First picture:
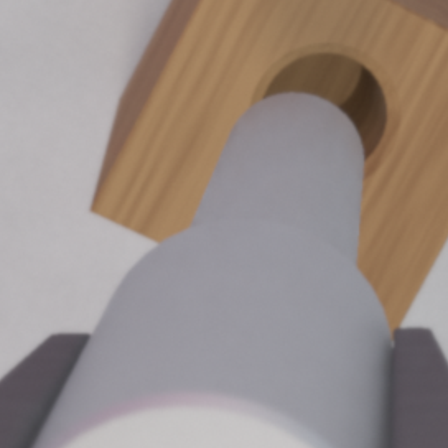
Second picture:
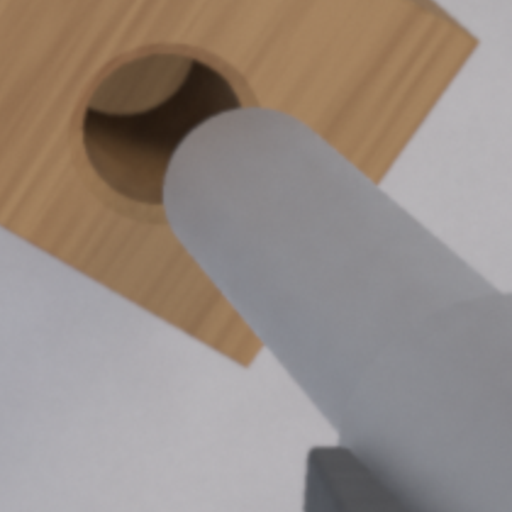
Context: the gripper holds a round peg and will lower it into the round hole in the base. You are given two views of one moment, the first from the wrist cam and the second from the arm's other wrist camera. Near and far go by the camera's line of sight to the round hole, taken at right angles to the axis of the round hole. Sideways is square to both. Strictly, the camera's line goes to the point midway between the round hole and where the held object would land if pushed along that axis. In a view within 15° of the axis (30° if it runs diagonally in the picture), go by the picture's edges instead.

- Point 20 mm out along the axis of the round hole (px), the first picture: (341, 167)
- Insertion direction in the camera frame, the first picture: [-0.13, -0.15, 0.98]
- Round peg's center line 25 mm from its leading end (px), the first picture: (273, 245)
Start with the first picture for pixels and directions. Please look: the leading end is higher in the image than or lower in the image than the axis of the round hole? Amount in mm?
0 mm
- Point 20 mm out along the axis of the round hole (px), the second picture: (203, 210)
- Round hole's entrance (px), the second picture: (165, 134)
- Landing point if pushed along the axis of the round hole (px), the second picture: (216, 132)
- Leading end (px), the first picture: (294, 160)
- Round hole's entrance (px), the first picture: (325, 117)
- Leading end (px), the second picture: (248, 189)
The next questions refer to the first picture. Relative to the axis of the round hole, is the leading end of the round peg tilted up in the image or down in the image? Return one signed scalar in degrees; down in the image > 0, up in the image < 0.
0
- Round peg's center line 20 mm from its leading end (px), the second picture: (336, 278)
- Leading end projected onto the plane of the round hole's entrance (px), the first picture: (286, 122)
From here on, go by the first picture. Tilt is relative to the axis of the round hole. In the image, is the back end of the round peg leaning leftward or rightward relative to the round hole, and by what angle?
Leftward, 7°
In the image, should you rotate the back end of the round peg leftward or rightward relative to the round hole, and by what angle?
Rightward, 7°
